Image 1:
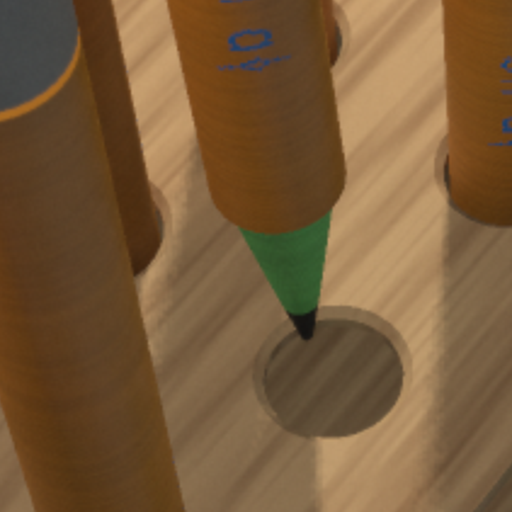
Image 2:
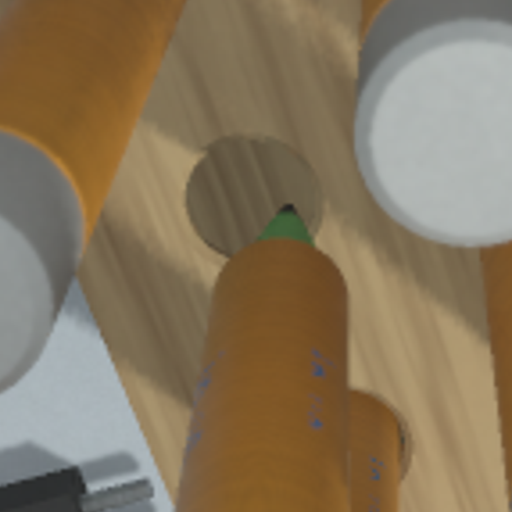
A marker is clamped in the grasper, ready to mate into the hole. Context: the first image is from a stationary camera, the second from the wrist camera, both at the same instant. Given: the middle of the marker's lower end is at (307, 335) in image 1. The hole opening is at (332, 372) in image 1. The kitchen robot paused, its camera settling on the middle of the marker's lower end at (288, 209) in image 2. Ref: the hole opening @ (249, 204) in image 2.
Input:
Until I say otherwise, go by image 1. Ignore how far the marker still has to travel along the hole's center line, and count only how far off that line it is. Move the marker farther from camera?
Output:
No
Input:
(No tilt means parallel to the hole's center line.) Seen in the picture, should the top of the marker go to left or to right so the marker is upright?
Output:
right
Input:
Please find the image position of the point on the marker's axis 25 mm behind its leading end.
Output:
(282, 202)
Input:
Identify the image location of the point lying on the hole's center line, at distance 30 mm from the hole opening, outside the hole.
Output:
(314, 214)
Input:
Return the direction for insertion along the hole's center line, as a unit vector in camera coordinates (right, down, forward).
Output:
[0.02, 0.58, 0.81]
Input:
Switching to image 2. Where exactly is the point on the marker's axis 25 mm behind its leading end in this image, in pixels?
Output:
(282, 286)
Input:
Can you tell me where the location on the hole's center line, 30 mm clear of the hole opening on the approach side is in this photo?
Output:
(228, 304)
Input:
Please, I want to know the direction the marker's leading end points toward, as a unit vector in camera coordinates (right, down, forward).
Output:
[-0.05, -0.34, 0.94]
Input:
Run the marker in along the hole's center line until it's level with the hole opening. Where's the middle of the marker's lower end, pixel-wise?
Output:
(289, 204)
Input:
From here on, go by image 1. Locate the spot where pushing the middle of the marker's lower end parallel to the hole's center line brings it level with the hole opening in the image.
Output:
(308, 343)
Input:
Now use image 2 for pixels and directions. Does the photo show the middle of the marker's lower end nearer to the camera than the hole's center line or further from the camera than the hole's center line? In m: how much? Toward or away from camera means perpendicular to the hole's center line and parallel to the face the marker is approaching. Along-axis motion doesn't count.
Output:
0.001 m nearer
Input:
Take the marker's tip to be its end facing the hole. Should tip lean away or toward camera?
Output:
toward
